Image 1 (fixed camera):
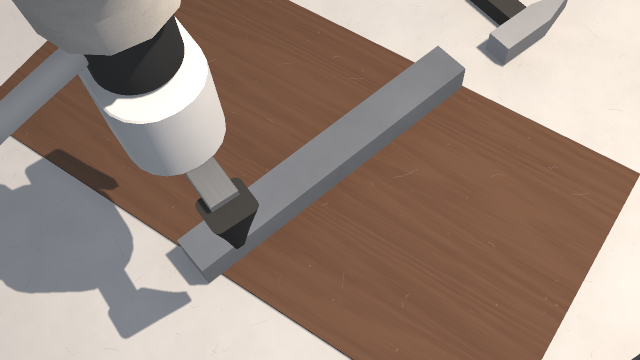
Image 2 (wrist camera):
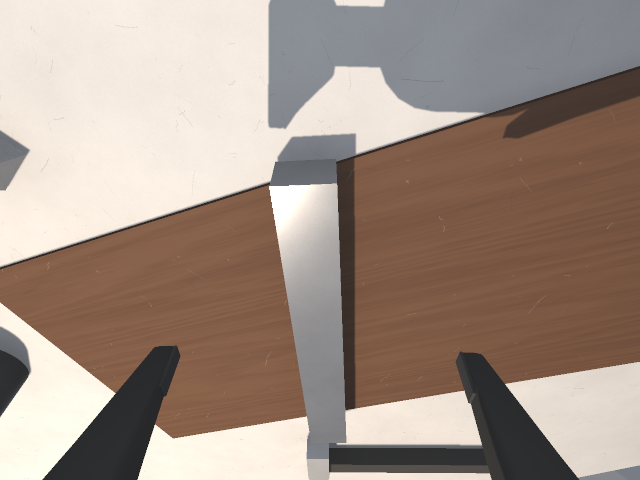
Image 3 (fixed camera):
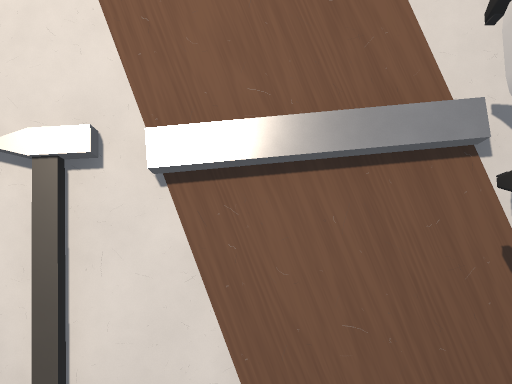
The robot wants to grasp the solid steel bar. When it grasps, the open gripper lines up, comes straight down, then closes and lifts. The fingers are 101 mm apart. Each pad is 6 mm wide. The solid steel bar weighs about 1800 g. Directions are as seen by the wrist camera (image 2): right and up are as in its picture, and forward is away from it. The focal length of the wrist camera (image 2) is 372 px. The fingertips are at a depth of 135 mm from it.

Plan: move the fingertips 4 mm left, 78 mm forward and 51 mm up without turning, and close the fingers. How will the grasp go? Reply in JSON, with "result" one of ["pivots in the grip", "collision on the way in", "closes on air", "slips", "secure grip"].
{"result": "pivots in the grip"}

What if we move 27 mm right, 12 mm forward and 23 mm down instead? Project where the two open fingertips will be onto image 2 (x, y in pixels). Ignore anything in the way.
(257, 398) and (513, 404)

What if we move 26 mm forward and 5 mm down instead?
(201, 345) and (435, 350)

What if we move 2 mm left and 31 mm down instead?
(173, 434) and (451, 440)

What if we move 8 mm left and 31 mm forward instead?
(188, 329) and (413, 334)

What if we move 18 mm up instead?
(179, 301) and (457, 307)

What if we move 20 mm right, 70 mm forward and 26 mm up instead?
(263, 264) and (445, 269)

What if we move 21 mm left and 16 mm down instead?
(122, 394) and (400, 401)

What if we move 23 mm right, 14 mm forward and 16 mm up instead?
(248, 300) and (500, 306)
